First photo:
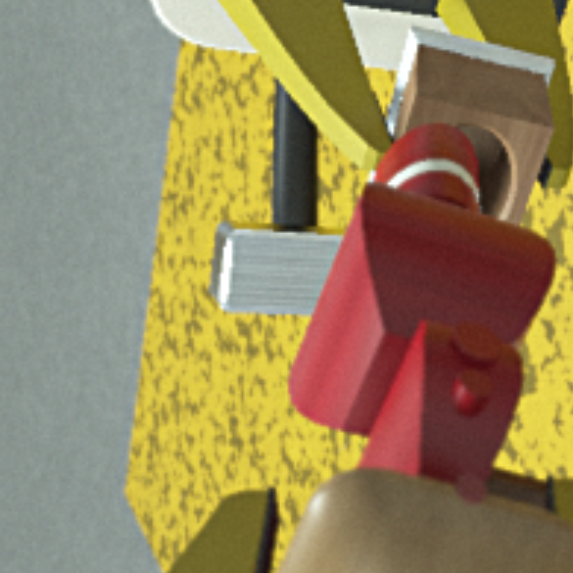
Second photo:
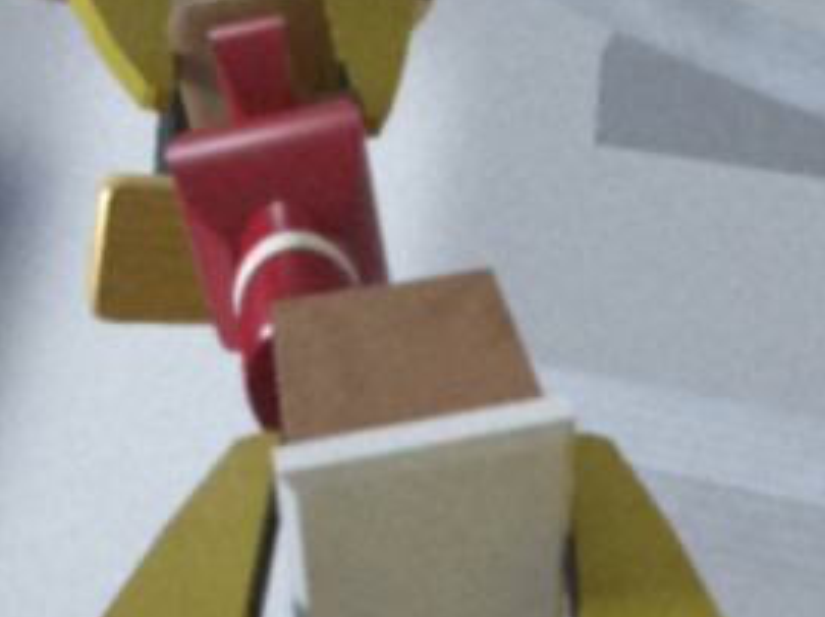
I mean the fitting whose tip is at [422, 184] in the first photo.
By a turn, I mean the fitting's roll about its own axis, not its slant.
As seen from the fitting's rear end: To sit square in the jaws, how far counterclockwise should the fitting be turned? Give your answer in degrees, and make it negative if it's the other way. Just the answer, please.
23
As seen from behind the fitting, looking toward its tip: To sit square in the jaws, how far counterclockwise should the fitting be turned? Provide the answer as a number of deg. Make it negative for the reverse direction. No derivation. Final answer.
23
